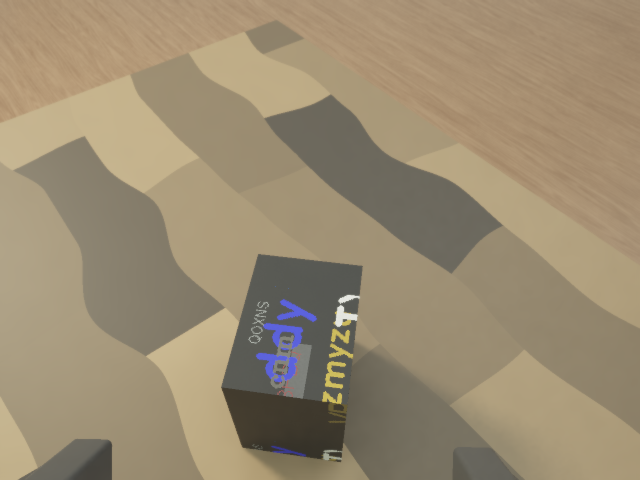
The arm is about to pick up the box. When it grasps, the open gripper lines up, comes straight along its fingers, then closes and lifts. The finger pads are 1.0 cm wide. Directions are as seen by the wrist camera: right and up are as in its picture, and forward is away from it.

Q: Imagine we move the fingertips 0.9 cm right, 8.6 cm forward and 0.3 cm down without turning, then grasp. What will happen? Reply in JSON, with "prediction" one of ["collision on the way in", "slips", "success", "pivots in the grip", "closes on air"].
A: {"prediction": "success"}
